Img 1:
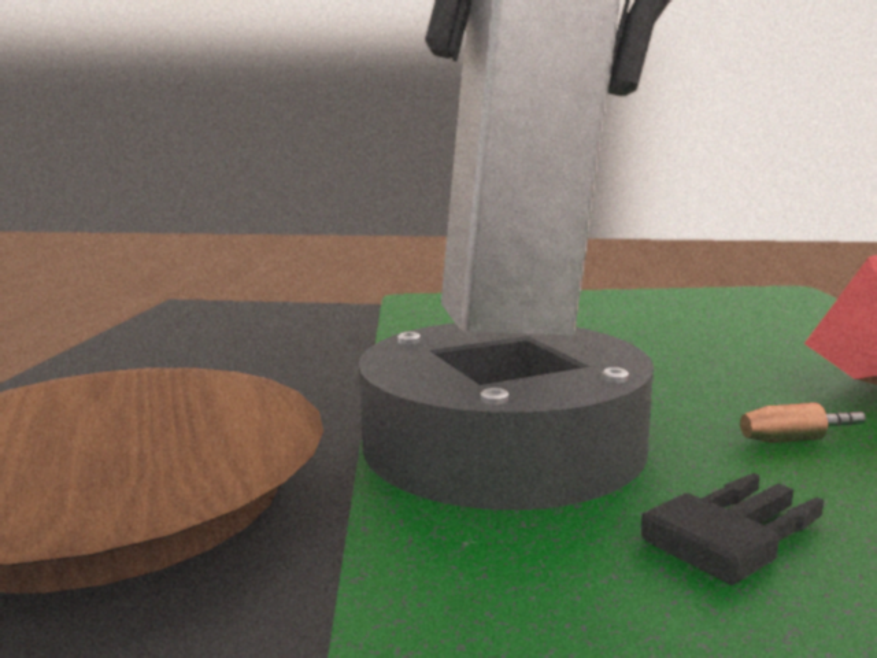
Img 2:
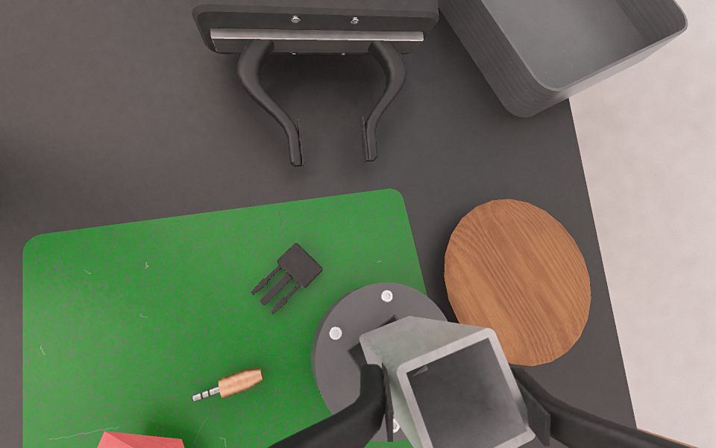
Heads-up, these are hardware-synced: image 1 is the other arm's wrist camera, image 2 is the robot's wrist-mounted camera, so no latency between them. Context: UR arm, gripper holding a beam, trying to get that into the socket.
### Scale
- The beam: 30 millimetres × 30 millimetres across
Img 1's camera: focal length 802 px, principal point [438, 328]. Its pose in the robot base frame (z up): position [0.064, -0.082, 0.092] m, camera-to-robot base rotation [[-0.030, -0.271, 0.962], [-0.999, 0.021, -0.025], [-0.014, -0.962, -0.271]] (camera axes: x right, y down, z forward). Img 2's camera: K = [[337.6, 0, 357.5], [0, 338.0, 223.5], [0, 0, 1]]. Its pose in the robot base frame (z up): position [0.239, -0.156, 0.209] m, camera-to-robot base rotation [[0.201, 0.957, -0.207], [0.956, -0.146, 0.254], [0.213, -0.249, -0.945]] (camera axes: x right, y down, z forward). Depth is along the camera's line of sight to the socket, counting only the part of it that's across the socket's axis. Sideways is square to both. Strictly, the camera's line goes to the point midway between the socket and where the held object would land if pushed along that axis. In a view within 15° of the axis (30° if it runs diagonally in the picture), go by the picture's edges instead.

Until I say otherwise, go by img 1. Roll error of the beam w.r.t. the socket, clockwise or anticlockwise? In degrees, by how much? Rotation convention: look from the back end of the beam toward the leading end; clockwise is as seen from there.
14 degrees clockwise

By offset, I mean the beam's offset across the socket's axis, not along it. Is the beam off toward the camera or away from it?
toward

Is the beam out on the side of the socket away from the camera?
No

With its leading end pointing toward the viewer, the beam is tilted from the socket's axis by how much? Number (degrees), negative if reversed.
1

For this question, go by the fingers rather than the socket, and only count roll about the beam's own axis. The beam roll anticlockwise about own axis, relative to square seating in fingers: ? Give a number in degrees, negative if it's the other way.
21
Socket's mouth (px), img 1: [506, 358]
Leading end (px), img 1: [504, 317]
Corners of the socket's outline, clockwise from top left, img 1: [432, 350], [527, 337], [585, 366], [481, 383]
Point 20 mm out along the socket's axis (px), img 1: [507, 286]
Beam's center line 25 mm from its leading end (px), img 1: [515, 224]
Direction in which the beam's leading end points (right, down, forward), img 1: [-0.09, 0.96, 0.26]
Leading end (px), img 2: [396, 354]
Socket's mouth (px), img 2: [388, 358]
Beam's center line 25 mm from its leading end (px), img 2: [409, 363]
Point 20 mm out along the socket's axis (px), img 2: [400, 363]
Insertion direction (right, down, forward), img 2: [-0.21, 0.25, 0.94]
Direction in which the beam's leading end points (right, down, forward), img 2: [-0.12, 0.22, 0.97]
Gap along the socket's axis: 1.2 cm
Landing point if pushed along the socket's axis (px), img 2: [388, 351]
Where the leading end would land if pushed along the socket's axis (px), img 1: [504, 361]

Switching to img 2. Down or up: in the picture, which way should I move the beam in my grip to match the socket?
down

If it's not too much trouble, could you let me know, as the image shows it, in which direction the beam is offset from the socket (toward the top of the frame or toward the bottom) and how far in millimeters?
Toward the top of the frame, 3 mm
